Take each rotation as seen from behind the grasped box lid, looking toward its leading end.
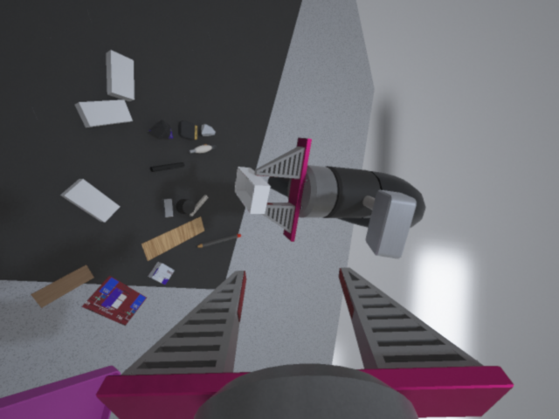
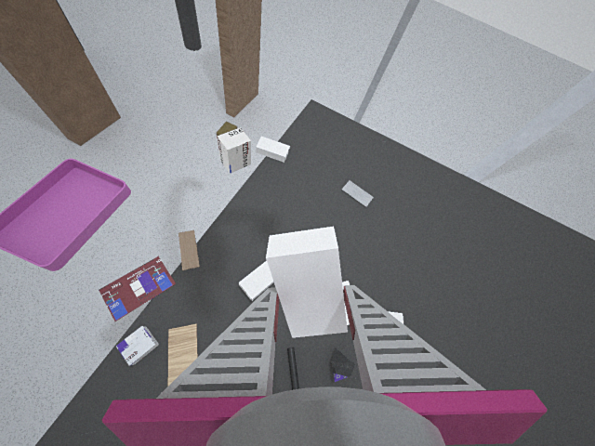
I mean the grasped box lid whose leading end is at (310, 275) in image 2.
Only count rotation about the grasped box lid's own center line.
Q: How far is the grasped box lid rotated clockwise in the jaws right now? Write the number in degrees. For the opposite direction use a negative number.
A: -8
